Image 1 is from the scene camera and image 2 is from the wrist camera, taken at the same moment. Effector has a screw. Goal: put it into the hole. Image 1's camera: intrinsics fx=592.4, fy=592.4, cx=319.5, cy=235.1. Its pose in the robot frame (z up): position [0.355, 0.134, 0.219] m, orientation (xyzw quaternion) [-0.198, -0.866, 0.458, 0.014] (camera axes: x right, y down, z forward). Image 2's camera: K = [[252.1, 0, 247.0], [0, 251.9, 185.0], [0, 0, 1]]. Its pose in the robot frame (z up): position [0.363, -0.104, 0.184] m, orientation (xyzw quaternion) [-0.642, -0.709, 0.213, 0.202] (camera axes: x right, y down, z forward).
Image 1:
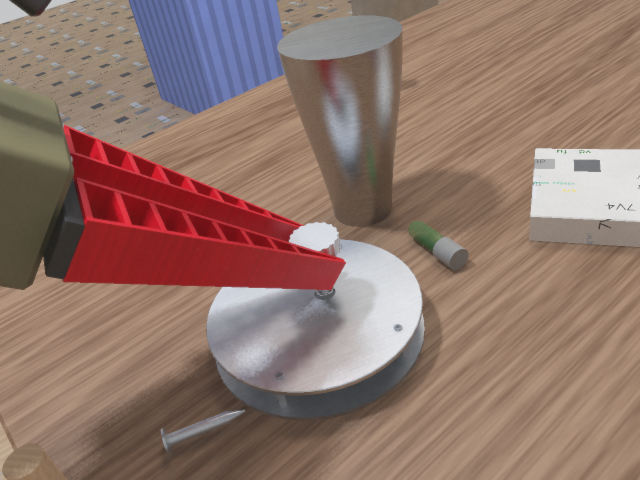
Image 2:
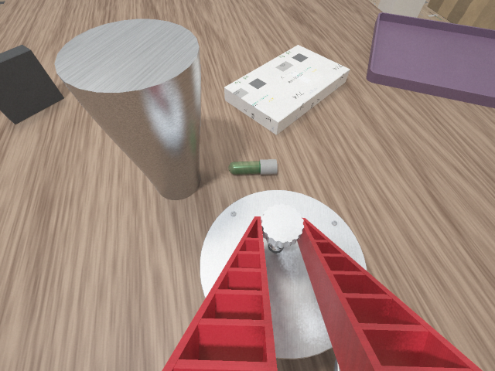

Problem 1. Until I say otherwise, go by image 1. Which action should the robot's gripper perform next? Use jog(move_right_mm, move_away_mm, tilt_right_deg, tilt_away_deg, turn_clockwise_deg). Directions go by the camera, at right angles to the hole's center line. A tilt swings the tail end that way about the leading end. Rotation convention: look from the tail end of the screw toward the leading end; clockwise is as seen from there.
jog(0.0, 0.0, 0, 0, 0)
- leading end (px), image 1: [324, 289]
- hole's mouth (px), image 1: [324, 292]
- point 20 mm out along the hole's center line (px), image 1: [318, 262]
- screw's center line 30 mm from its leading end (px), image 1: [314, 242]
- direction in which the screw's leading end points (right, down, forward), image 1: [0.16, 0.80, 0.58]
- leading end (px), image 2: [276, 244]
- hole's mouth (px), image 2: [275, 245]
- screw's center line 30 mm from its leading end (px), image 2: [281, 225]
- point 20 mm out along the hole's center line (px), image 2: [279, 233]
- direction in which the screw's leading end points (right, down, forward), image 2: [-0.01, 0.56, 0.83]
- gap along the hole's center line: 2 mm
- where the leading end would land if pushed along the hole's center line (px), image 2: [275, 245]
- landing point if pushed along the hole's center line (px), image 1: [324, 292]
